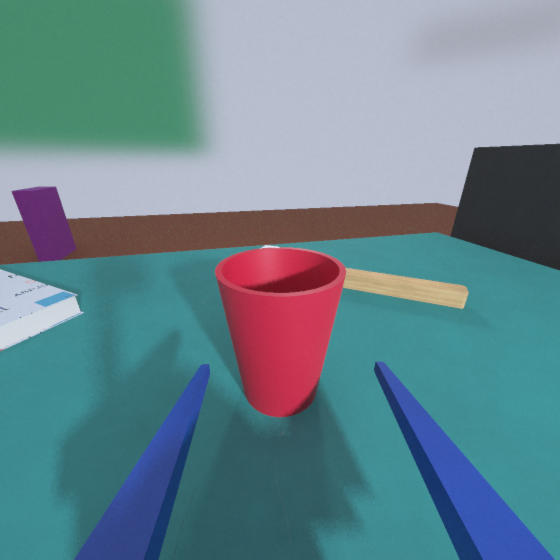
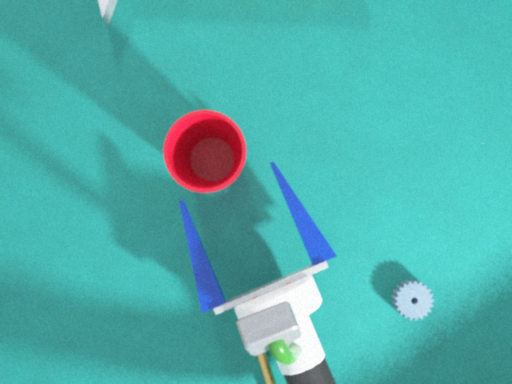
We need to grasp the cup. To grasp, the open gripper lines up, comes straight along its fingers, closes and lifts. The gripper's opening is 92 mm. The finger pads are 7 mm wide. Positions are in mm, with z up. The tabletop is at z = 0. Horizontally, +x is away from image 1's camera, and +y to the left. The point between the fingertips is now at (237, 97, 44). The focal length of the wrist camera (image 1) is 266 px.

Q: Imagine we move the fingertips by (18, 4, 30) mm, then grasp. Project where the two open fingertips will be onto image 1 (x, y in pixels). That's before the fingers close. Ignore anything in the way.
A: (204, 305) and (364, 303)

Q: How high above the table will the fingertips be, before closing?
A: 74 mm

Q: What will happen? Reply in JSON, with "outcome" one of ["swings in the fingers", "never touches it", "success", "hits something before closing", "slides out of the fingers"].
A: {"outcome": "success"}

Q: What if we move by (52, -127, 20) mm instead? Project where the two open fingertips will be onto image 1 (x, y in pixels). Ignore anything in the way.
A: (405, 294) and (533, 292)

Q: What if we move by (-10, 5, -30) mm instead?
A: (201, 422) and (363, 418)

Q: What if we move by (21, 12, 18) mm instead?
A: (194, 320) and (347, 318)

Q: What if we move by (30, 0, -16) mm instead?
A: (222, 355) and (357, 353)

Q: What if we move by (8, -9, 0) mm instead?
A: (228, 357) and (385, 355)

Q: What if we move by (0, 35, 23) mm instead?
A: (137, 333) and (315, 331)

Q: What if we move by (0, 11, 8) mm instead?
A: (188, 356) and (357, 353)
